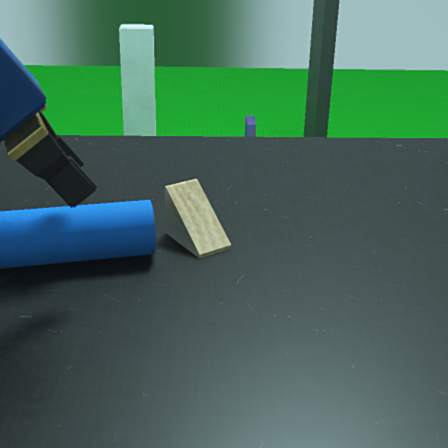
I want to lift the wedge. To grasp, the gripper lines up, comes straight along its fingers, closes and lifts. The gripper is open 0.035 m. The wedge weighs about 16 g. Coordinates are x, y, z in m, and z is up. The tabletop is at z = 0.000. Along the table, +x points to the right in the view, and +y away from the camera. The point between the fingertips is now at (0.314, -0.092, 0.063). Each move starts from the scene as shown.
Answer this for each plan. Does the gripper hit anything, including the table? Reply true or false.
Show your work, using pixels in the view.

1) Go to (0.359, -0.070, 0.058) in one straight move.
Path of the gripper's tip: (77, 184) to (152, 179)
Height above the table: 0.063 m to 0.058 m
Nothing is in the way.
Answer: false

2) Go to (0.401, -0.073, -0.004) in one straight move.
Path of the gripper's tip: (77, 184) to (214, 263)
Height above the table: 0.063 m to -0.004 m
After 0.033 m, a finger hits the rod at (102, 206).
Answer: true

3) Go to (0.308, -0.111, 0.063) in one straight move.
Path of the gripper's tip: (77, 184) to (62, 196)
Height above the table: 0.063 m to 0.063 m
Nothing is in the way.
Answer: false
